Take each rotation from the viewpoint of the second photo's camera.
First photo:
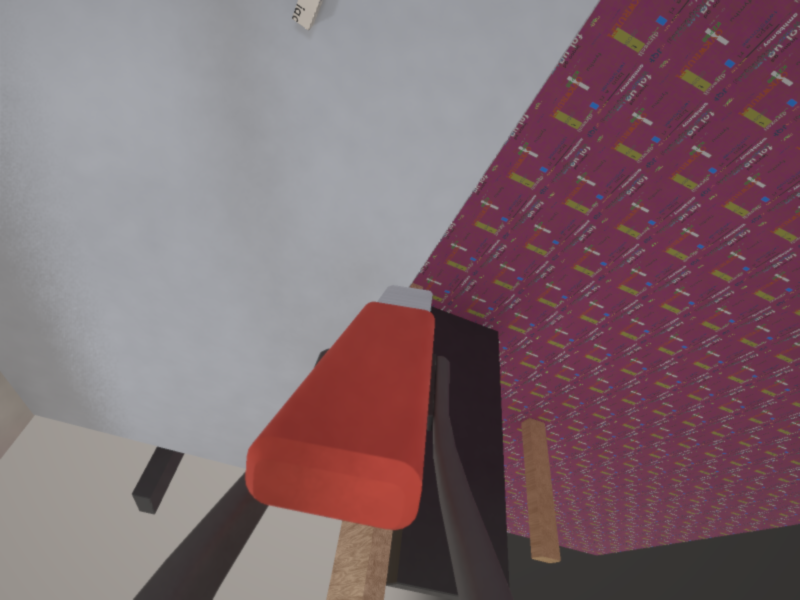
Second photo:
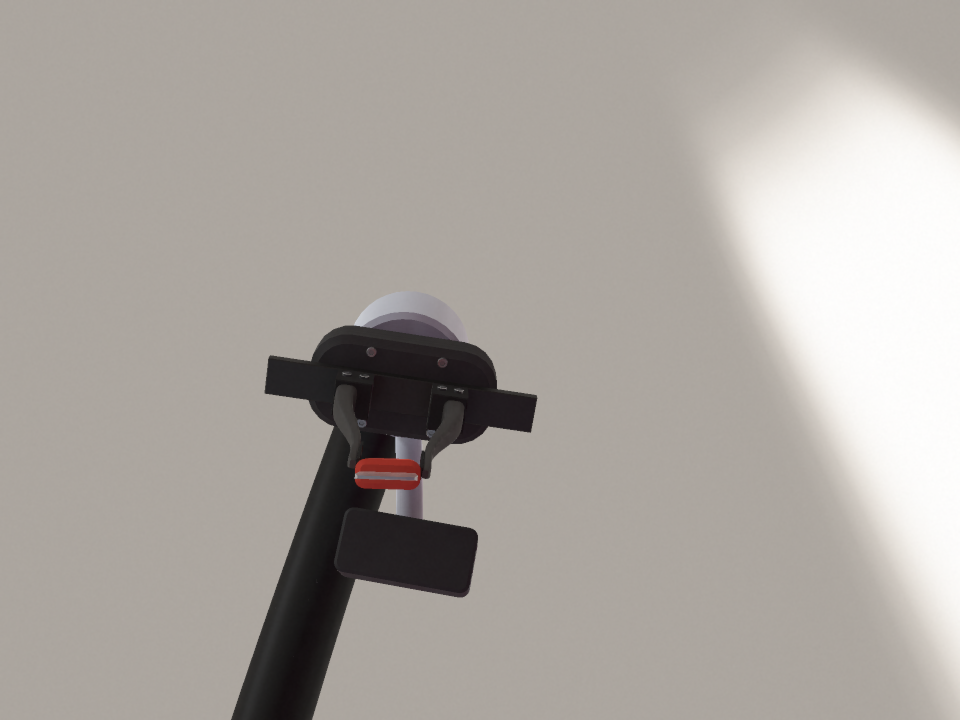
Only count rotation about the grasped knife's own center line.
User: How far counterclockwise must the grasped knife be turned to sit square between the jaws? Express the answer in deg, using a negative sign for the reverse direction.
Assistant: -6
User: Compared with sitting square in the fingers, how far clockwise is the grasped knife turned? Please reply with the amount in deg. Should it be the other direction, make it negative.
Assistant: -6
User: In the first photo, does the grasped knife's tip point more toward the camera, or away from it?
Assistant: away
